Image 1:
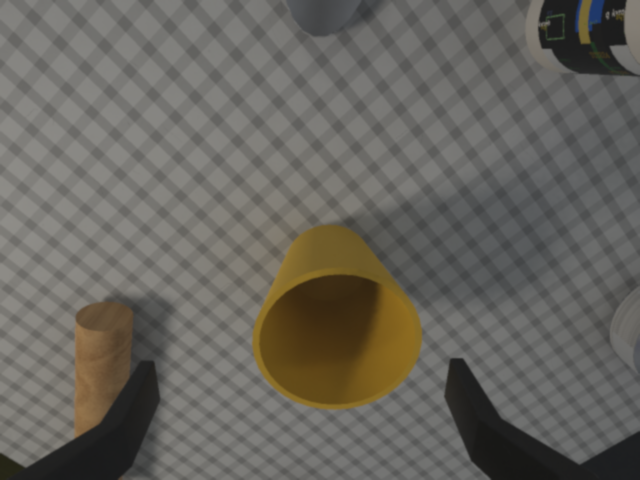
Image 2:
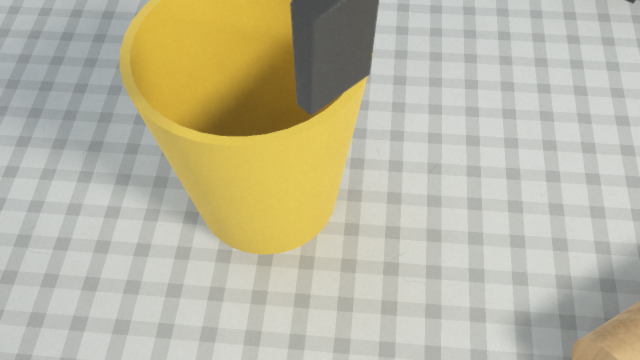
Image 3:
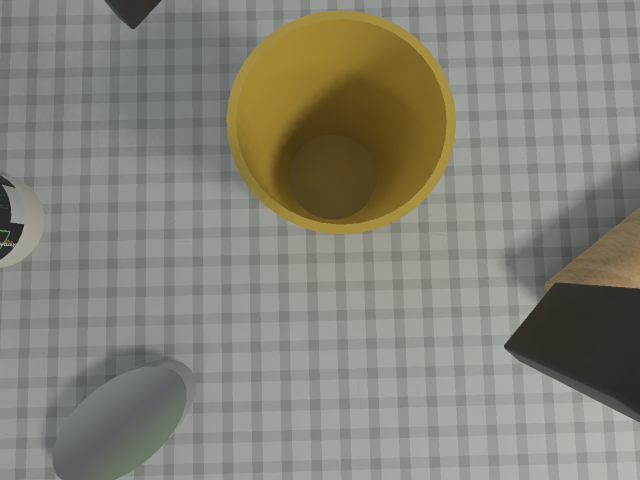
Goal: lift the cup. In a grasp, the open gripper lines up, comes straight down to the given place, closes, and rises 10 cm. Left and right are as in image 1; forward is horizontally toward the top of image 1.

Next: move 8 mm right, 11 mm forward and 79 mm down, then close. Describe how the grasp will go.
It slips out as the fingers close.

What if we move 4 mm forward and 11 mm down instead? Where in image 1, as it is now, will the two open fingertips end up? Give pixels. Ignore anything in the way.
(165, 353) and (439, 351)

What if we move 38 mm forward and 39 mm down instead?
(174, 240) and (428, 241)
